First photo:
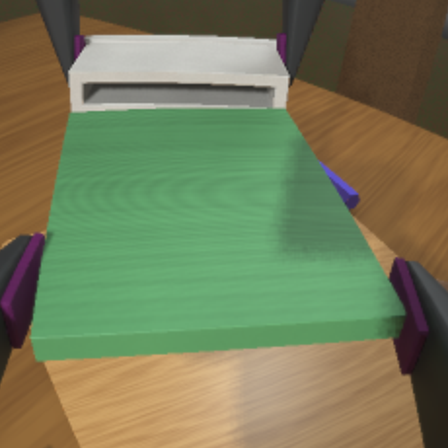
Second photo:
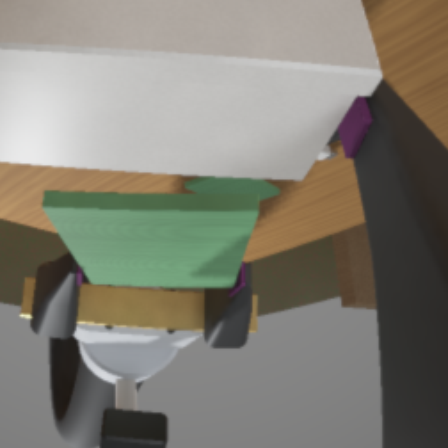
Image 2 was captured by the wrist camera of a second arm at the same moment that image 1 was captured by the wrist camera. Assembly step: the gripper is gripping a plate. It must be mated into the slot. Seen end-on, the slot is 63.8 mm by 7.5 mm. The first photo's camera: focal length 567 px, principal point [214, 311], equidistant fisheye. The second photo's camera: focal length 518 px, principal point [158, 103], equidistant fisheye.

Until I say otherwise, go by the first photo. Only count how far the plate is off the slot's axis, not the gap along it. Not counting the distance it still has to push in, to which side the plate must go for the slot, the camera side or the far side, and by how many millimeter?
To the far side, 3.2 mm.

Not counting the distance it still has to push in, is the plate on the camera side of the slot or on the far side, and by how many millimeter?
On the camera side, 3.2 mm.

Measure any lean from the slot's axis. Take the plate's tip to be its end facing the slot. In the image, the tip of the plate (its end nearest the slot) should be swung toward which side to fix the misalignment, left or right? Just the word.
right

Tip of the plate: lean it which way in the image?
Right

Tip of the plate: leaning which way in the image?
Left

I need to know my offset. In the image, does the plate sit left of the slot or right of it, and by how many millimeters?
Right of it, 0.7 mm

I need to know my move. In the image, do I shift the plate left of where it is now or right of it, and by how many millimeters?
Left of it, 0.7 mm
